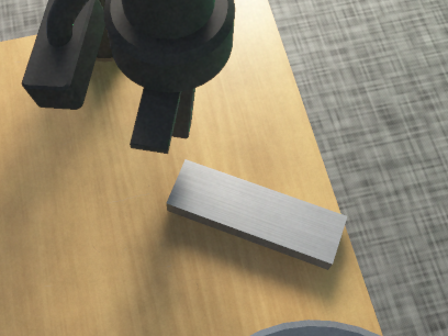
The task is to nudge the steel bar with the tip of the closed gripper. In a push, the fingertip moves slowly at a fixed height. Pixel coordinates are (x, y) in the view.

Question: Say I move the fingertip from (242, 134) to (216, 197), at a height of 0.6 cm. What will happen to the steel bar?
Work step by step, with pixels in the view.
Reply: In the view, it goes mostly down.
The center of mass is at (255, 213).
The push's line passes left of the center of mass.
Pushing down, left of the center of mass, turns it counterclockwise.
Answer: It slides, and turns counterclockwise by about 20° (seen from above).
